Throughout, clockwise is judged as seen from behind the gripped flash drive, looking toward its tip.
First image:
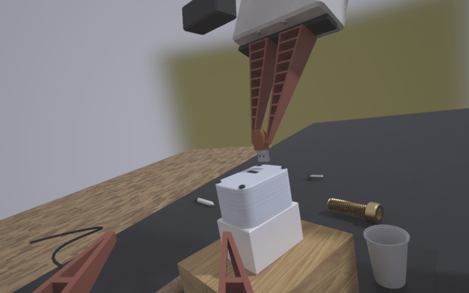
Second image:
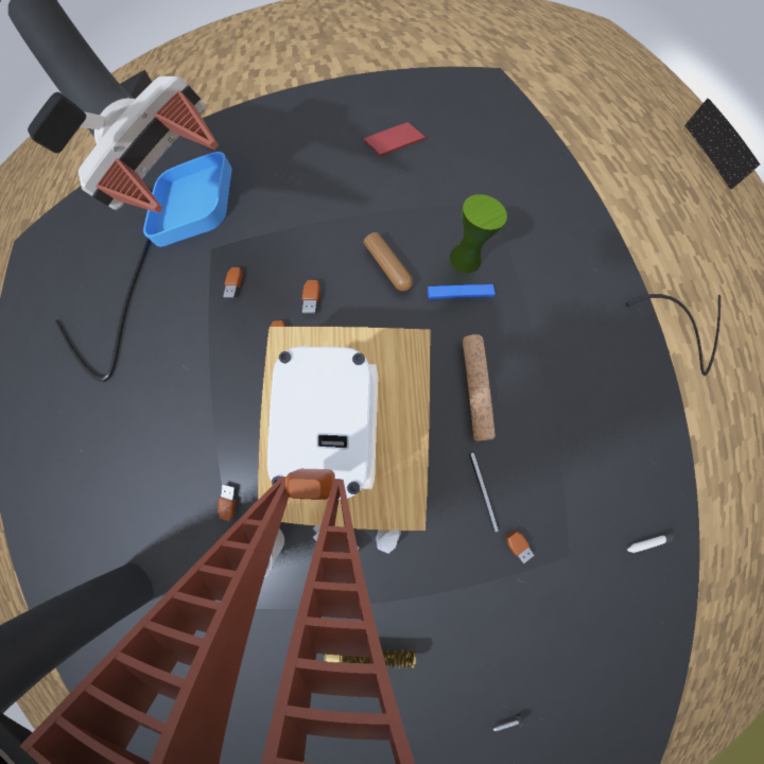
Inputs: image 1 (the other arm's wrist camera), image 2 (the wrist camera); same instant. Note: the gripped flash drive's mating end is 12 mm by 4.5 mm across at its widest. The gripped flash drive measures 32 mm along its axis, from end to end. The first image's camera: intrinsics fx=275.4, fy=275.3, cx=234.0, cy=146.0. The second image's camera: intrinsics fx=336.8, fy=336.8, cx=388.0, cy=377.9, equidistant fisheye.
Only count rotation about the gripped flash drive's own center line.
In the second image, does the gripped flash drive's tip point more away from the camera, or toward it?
away
